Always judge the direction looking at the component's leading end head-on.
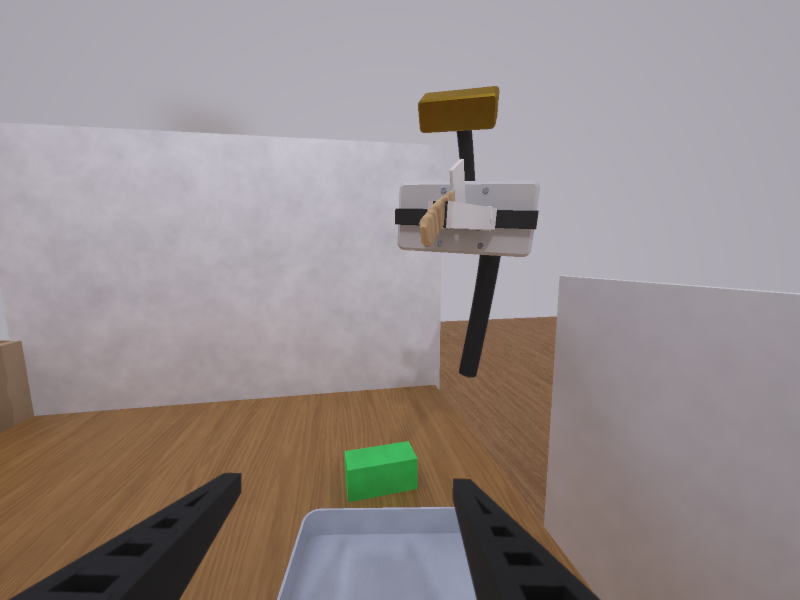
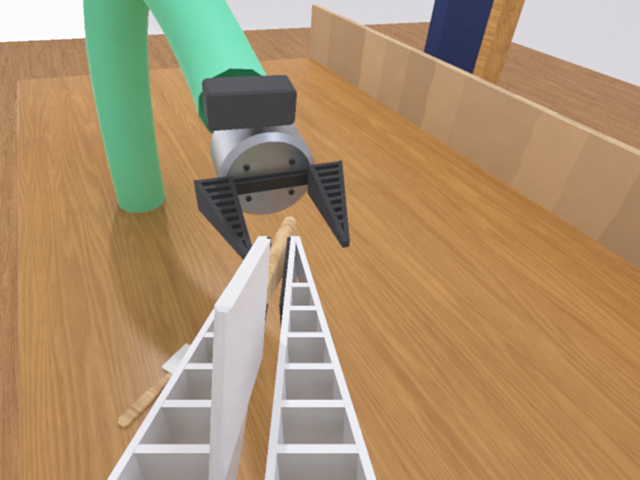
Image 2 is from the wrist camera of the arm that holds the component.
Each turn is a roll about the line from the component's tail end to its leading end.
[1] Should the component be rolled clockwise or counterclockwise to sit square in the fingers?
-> clockwise
